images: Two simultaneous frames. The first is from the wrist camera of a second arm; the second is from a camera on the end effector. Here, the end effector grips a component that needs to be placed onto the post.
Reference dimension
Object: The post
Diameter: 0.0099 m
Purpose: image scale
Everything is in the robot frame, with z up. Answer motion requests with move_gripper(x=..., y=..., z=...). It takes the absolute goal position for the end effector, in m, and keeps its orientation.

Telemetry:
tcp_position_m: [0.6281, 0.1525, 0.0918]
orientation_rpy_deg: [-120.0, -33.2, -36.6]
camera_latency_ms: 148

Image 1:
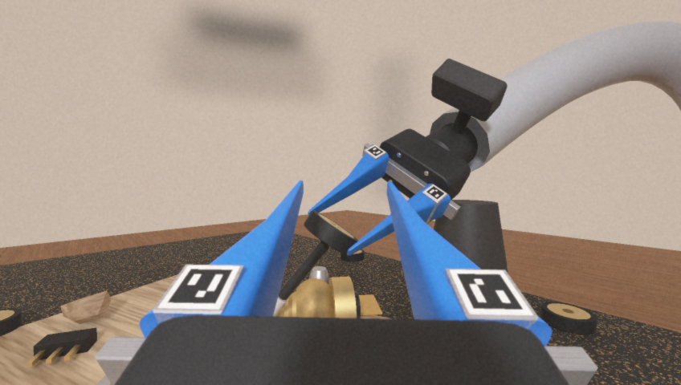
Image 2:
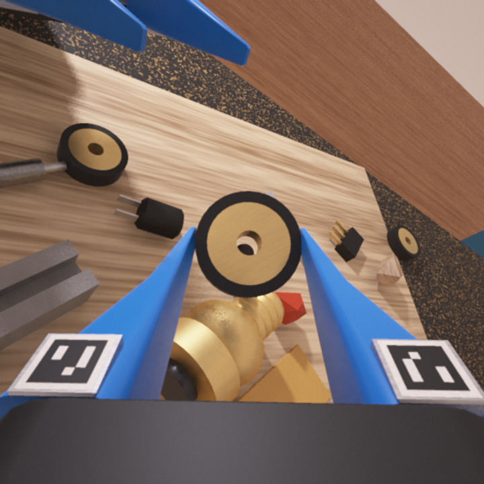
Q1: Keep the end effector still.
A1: move_gripper(x=0.6281, y=0.1525, z=0.0918)
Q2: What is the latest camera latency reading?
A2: 148 ms
